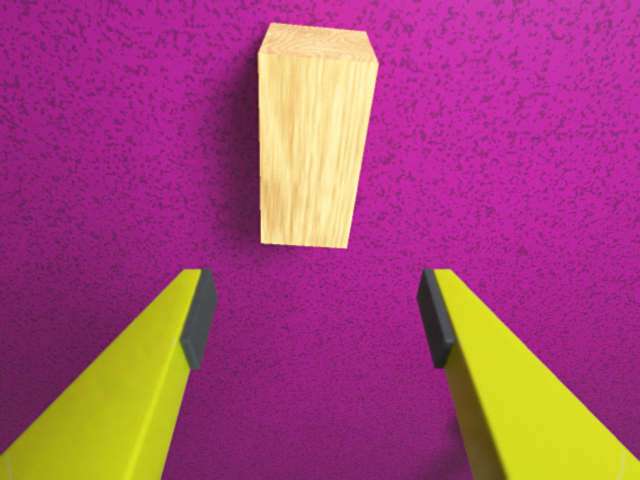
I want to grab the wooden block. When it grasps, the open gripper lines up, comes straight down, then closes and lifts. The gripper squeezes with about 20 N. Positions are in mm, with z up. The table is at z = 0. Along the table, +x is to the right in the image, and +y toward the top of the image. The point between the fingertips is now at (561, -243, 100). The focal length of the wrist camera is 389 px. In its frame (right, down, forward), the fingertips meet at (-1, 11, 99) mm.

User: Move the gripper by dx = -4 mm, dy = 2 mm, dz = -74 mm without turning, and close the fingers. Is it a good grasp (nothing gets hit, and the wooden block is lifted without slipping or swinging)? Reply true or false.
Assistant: true

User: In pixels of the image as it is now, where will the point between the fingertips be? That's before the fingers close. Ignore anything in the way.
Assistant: (307, 143)
